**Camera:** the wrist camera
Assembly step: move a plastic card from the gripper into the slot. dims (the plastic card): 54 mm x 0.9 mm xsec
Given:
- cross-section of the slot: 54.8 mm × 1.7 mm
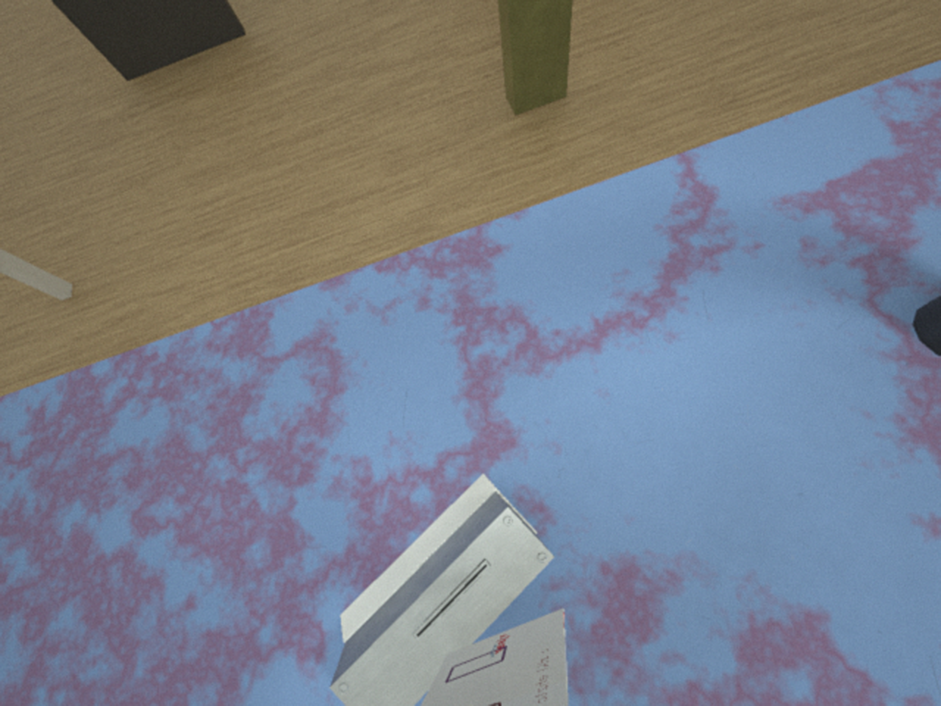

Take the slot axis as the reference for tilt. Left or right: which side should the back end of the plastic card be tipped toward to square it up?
Right
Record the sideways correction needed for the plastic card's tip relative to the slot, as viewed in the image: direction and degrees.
Left, 15°
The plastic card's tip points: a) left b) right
b
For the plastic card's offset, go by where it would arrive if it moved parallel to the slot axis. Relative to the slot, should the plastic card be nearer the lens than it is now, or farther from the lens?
Farther
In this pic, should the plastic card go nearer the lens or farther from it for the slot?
Farther
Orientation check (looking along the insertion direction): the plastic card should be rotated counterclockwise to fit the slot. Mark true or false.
True
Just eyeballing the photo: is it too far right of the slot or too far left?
It's too far right.
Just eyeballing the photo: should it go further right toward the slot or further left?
It should go further left.
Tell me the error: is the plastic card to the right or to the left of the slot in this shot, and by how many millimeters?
To the right, 21.6 millimeters
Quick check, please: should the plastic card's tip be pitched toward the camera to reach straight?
Yes
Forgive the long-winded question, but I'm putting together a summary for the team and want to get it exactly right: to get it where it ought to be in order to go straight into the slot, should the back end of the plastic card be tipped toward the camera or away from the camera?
Away
